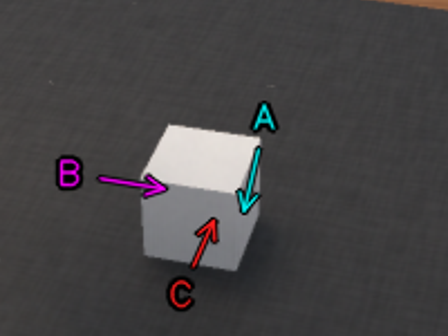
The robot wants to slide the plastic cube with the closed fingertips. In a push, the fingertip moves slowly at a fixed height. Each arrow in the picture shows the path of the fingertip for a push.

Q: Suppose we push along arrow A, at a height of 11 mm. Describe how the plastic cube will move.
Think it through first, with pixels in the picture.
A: The push goes from (258, 148) to (244, 210).
In the picture, it goes mostly down.
The center of mass is at (202, 197). Projected to the push's height, it's at (202, 215).
The push's line passes right of the center of mass.
Pushing down, right of the center of mass, turns it clockwise.
Answer: It slides, and turns clockwise by about 35° (seen from above).
